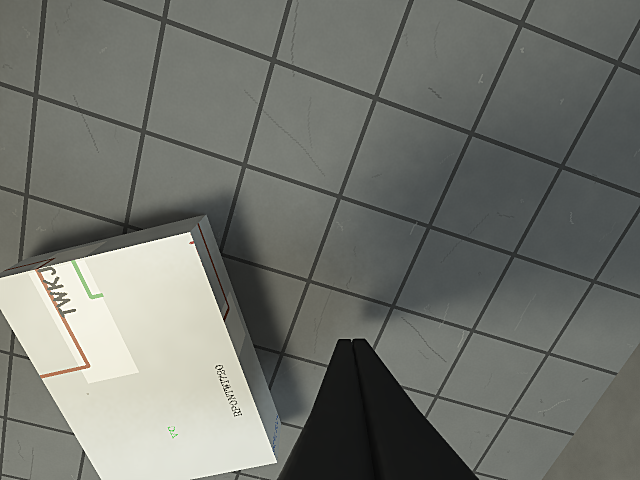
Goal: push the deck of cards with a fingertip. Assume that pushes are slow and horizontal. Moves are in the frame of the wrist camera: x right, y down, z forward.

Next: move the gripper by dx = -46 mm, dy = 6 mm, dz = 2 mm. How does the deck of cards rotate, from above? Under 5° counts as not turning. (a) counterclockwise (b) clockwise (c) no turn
c

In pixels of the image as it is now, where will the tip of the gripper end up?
[204, 365]

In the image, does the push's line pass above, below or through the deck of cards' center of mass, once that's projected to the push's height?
Through it

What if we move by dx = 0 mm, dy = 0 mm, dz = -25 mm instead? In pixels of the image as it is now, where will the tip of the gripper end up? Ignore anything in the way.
[359, 373]
